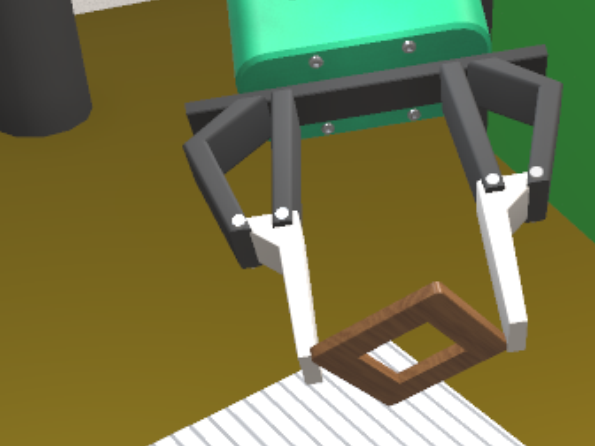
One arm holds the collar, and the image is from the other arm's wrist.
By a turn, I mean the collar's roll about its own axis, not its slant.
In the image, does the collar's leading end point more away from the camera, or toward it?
toward
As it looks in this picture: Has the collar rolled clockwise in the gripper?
no
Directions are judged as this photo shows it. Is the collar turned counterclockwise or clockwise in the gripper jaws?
counterclockwise
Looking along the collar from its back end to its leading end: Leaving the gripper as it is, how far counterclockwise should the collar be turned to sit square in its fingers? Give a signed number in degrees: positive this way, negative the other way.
28
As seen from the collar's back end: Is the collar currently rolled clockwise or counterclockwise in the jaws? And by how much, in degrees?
clockwise, 28°
